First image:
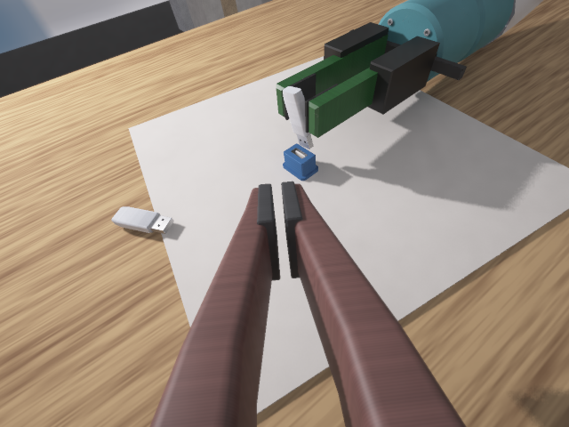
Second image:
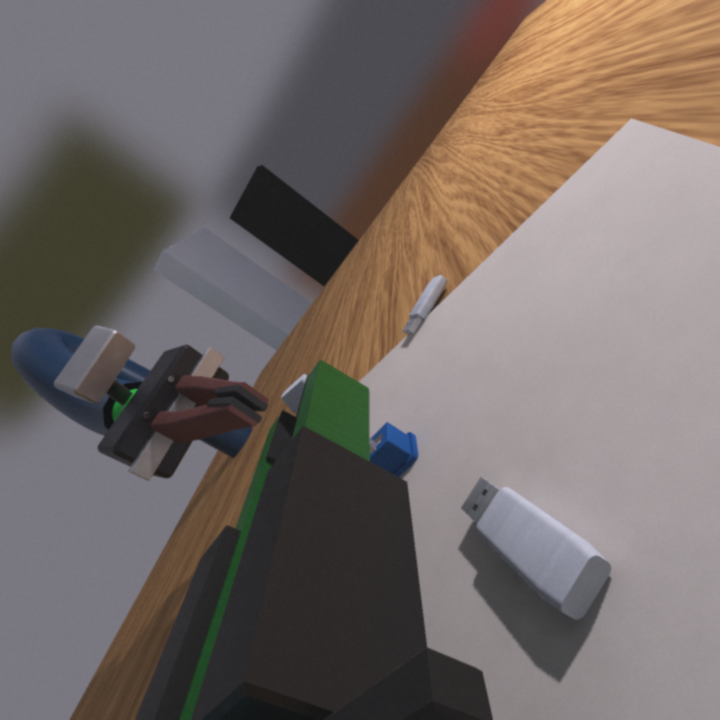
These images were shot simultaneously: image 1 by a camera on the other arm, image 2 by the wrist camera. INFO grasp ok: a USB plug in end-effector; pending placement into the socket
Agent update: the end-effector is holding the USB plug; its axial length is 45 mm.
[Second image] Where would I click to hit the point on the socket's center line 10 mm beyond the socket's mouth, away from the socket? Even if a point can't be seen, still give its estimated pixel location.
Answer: [355, 434]
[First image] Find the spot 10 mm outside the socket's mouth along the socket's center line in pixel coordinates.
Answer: [298, 142]
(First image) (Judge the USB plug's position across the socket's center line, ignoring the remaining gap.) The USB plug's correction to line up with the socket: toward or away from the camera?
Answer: Toward
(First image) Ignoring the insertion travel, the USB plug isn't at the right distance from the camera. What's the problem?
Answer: It's too far from the camera.
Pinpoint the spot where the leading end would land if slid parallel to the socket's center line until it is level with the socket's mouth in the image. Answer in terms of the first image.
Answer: [306, 148]
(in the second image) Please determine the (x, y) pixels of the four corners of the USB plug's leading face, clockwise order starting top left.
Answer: [357, 457], [377, 443], [376, 450], [356, 464]
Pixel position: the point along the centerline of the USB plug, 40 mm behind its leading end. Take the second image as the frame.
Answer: [301, 394]
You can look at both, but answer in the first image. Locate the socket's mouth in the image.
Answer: [299, 153]
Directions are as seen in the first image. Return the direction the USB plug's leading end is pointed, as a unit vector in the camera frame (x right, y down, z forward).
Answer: [0.27, 0.65, 0.71]
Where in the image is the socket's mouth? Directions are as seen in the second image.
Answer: [372, 445]
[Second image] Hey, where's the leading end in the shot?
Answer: [366, 454]
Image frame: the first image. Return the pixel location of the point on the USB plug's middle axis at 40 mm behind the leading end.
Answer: [293, 97]
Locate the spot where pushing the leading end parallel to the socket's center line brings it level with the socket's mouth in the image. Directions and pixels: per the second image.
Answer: [371, 457]
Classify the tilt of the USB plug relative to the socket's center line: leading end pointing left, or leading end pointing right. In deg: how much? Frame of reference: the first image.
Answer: right, 9°
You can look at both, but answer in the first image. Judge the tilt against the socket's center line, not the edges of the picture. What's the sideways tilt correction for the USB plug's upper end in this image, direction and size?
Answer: Right, 9°
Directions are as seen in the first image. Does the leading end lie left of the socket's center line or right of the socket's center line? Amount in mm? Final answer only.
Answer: right, 6 mm
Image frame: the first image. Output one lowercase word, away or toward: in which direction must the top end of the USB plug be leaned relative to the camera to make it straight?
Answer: toward
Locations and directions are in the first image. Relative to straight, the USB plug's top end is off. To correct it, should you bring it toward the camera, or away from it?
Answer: toward
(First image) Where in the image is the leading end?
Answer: [306, 145]
